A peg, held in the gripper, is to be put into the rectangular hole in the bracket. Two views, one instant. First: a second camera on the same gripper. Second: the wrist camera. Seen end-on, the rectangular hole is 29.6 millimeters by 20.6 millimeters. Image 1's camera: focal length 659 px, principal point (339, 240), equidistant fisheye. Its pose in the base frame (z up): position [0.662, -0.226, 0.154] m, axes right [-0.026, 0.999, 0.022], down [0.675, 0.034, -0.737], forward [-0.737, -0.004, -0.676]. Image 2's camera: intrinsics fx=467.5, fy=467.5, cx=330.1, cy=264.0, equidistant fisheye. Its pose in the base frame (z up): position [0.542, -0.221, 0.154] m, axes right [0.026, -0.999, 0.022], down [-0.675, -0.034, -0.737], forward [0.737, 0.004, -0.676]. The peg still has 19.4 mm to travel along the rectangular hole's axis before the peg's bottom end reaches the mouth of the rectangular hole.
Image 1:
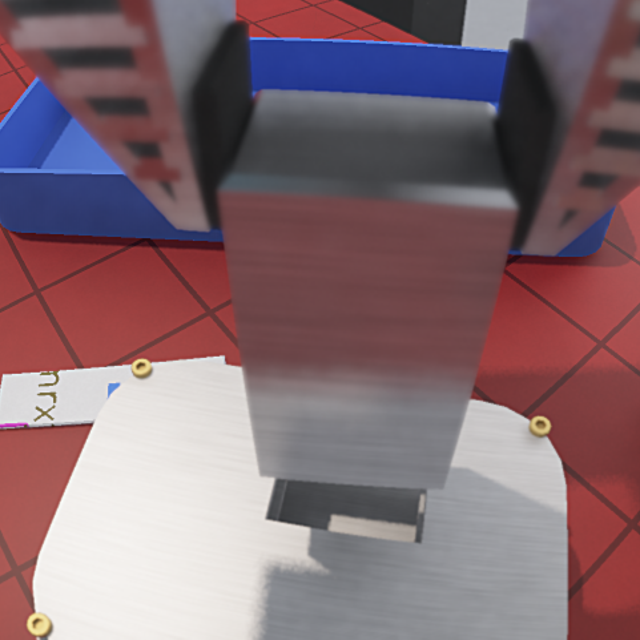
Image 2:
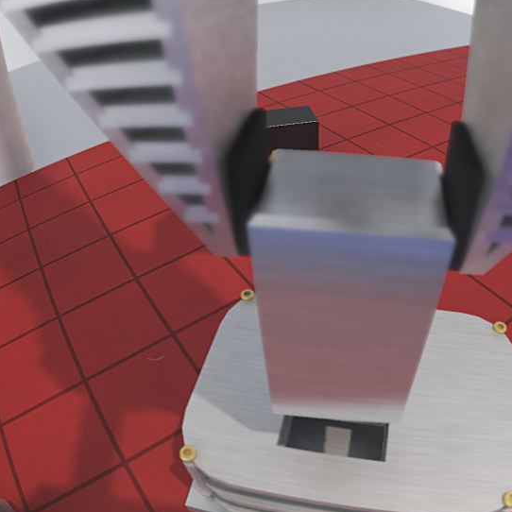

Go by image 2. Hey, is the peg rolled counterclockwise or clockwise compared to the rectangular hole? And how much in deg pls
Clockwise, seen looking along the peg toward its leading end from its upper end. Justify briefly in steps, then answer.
Across its leading end, its midline runs from (284, 379) to (393, 388)
Matched to the rectangular hole, that would run from (285, 376) to (393, 392)
So it's rolled about 5° counterclockwise
Answer: counterclockwise, 5 deg
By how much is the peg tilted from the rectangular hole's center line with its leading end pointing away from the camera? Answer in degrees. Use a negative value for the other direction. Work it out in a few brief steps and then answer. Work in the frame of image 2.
Leading end at (338, 384)
50 mm back along its center line: (351, 226)
If it were straight, that would be at (349, 220)
The difference has a component of 6.1 px toward the camera
At about 3.64 px/mm, that's 6.1 / 3.64 = 1.7 mm
Its upper end leans asin(1.7 / 50) = 2° that way, so its leading end points away from the camera
Answer: 2
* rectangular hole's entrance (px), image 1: (350, 485)
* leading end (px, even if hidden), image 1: (355, 435)
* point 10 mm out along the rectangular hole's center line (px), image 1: (353, 461)
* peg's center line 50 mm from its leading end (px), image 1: (368, 197)
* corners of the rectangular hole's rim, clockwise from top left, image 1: (286, 429), (431, 450), (421, 543), (264, 519)
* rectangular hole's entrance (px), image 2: (336, 421)
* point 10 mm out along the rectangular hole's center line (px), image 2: (337, 404)
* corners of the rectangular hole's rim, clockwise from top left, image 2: (291, 383), (392, 398), (385, 462), (276, 445)
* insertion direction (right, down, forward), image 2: [-0.02, 0.74, 0.68]
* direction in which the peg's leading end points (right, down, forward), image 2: [-0.03, 0.71, 0.70]
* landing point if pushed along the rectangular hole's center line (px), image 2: (336, 421)
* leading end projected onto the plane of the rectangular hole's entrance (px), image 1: (350, 485)
